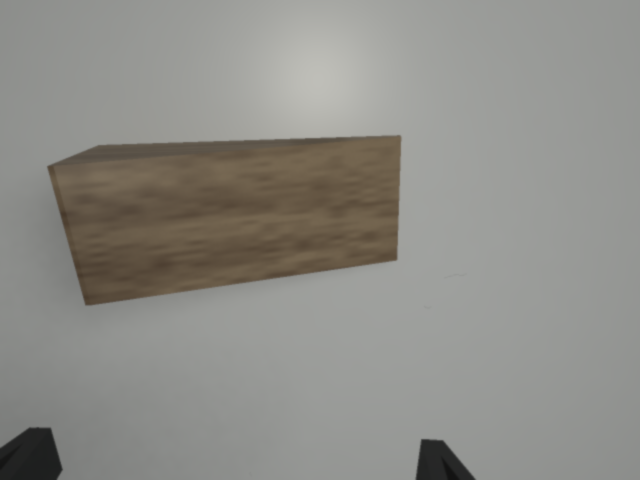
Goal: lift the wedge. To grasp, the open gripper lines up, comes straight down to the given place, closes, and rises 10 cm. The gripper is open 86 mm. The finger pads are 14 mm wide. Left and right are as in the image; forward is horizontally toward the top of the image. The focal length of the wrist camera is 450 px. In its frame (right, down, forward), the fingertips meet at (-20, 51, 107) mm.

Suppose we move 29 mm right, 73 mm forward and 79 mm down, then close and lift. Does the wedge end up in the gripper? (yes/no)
no

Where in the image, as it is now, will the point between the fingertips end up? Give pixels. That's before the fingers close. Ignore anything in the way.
(351, 99)
